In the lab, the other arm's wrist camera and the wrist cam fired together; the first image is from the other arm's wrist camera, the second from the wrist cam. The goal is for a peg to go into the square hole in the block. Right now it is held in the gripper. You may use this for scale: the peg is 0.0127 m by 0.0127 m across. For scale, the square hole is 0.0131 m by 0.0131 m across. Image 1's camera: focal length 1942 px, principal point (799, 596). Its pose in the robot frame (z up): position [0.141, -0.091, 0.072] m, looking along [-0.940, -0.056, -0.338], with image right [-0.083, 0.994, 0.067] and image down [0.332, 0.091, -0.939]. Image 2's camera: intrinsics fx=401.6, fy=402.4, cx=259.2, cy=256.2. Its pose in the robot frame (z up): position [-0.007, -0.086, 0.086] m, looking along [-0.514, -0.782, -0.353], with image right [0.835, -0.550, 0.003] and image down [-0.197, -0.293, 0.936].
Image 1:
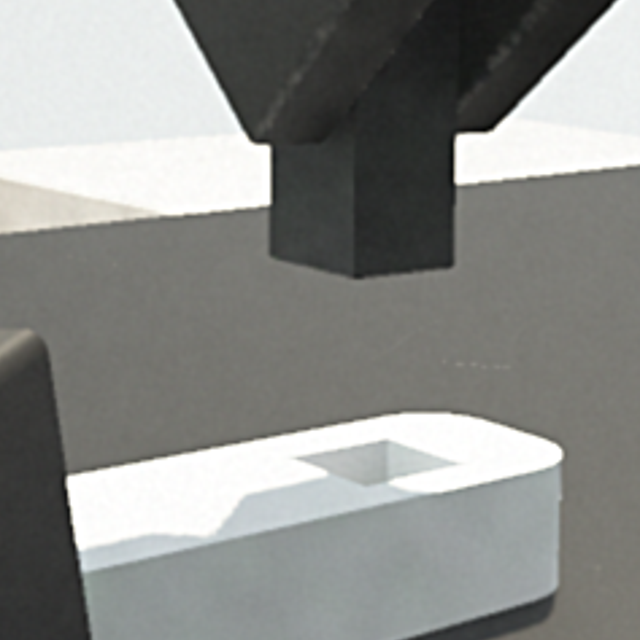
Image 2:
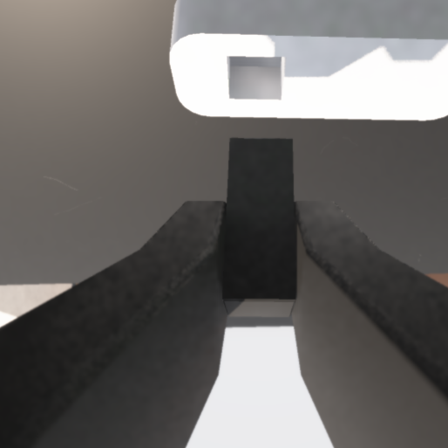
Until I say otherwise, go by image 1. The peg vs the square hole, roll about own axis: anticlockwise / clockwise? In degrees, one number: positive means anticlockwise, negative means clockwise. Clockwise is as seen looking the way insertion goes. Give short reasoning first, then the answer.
Across its leading end, its midline runs from (310, 269) to (411, 259)
Matched to the square hole, that would run from (309, 269) to (412, 259)
So it's rolled about 2° anticlockwise
Answer: 2

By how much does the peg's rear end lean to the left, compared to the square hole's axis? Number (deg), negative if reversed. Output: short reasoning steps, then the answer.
Leading end at (362, 264)
10 mm back along its center line: (363, 162)
If it were straight, that would be at (361, 162)
The difference has a component of 1.4 px to the right
At about 10.54 px/mm, that's 1.4 / 10.54 = 0.1 mm
Its rear end leans asin(0.1 / 10) = 1° that way, so its leading end points to the left
Answer: -1

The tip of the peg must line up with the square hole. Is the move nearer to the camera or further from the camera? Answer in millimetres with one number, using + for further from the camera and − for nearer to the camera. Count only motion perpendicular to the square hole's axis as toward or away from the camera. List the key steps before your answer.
Image 1: leading end at (362, 264), square hole at (377, 460)
Image 2: leading end at (261, 155), square hole at (255, 79)
Let g be the gap along the axis, d the offset away from image 1's camera, and s the offset to the right in image 1
s ≈ -1.3 mm
In image 1 it looks 19.5 mm out along the axis: 0.96 g + 0.28 d = 19.5
In image 2 it looks 1.1 mm across the axis (right is positive): -0.64 d - 0.77 s = 1.1
Solving: g = 20.4 mm, d = -0.2 mm
Answer: 0.2

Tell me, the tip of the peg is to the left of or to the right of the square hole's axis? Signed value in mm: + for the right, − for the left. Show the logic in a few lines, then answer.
Leading end at (362, 264), square hole at (377, 460)
Gap along the axis ≈ 20.3 mm
Pushed straight in, it lands at (364, 461)
Its miss has a component of 12.9 px to the left
Scale that way ≈ 9.98 px/mm
Offset = 12.9 / 9.98 = 1.3 mm
Answer: -1.3

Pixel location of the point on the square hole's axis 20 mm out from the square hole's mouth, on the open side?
(375, 267)

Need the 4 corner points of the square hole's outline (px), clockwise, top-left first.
(285, 457), (387, 437), (468, 464), (366, 486)

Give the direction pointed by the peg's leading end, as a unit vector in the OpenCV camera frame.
[-0.08, 0.94, 0.33]

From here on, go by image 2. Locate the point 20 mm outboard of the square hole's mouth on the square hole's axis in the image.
(255, 152)

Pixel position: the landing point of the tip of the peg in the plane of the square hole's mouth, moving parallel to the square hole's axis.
(260, 81)
